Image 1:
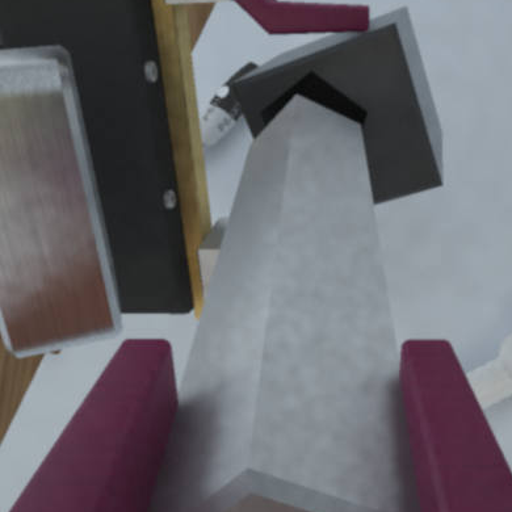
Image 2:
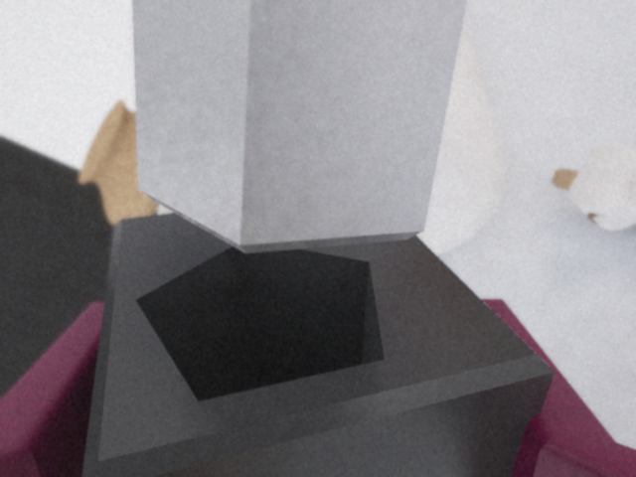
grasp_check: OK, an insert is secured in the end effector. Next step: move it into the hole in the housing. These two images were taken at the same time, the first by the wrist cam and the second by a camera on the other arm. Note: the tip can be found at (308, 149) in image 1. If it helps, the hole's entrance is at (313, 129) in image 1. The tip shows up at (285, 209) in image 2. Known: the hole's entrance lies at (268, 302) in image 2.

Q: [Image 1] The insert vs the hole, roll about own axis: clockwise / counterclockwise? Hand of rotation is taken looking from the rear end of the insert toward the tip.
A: Counterclockwise

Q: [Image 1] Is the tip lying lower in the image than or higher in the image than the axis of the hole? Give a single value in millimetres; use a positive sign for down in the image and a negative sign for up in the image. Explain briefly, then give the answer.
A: Tip at (308, 149), hole at (313, 129)
Gap along the axis ≈ 11.0 mm
Pushed straight in, it lands at (316, 138)
Its miss has a component of 8.2 px down in the image
Scale that way ≈ 3.92 px/mm
Offset = 8.2 / 3.92 = 2.1 mm
=> 2.1

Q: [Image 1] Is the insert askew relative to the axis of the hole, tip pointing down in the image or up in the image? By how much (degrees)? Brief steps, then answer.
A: Tip at (308, 149)
50 mm back along its center line: (302, 252)
If it were straight, that would be at (253, 230)
The difference has a component of 20.9 px down in the image
At about 5.41 px/mm, that's 20.9 / 5.41 = 3.9 mm
Its rear end leans asin(3.9 / 50) = 4° that way, so its tip points up in the image
=> 4° up

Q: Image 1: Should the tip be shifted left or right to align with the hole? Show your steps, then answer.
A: Tip at (308, 149), hole at (313, 129)
Gap along the axis ≈ 11.0 mm
Pushed straight in, it lands at (316, 138)
Its miss has a component of 2.6 px right
Scale that way ≈ 3.89 px/mm
Offset = 2.6 / 3.89 = 0.7 mm
=> Left

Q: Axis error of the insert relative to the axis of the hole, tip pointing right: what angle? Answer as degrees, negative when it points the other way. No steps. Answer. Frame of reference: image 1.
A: -9

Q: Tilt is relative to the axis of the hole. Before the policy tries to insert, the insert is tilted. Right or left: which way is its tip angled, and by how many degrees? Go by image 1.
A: Left, 9 degrees
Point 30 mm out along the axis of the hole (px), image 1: (288, 164)
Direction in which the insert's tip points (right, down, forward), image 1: [0.01, -0.52, 0.85]
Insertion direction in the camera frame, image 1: [0.18, -0.45, 0.88]
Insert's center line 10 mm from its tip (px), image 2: (294, 103)
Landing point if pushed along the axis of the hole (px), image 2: (288, 299)

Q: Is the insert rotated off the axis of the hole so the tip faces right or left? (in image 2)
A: Left
